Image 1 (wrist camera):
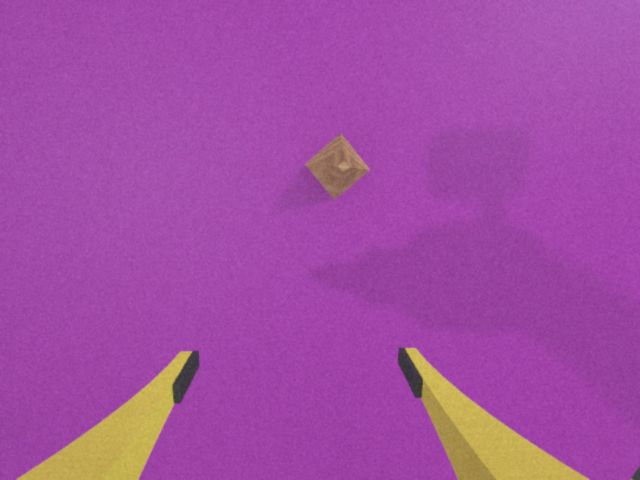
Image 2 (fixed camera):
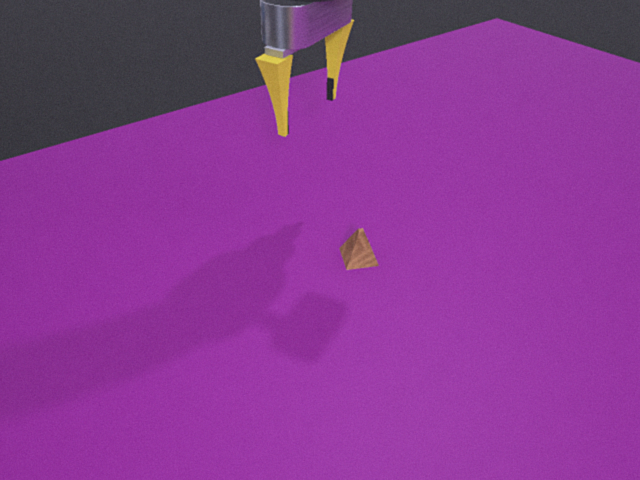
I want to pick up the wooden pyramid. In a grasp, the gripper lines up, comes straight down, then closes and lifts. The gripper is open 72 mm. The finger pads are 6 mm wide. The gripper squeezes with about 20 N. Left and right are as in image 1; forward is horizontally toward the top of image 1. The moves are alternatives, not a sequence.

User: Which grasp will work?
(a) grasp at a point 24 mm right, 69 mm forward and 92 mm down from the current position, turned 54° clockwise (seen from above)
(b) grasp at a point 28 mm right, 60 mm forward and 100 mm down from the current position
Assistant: (a)

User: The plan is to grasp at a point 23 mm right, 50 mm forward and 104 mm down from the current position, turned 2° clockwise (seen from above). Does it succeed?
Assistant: No

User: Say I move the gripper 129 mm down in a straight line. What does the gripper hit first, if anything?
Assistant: The table

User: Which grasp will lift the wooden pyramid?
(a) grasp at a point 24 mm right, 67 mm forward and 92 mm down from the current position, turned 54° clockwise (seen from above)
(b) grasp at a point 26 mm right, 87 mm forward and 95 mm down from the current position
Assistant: (a)

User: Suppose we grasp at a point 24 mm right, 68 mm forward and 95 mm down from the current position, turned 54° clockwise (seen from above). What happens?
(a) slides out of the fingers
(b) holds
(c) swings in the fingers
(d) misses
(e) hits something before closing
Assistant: b

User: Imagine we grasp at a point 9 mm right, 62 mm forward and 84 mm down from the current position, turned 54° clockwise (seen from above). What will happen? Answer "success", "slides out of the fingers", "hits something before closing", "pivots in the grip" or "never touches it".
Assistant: never touches it

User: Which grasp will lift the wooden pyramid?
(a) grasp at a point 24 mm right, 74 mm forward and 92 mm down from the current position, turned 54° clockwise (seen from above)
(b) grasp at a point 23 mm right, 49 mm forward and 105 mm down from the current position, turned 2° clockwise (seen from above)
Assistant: (a)

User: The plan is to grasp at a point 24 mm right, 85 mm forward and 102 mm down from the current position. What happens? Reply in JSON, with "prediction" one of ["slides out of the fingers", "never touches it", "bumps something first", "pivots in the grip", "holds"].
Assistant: {"prediction": "slides out of the fingers"}

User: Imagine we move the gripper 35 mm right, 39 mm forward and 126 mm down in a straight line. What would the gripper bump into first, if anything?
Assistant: The table
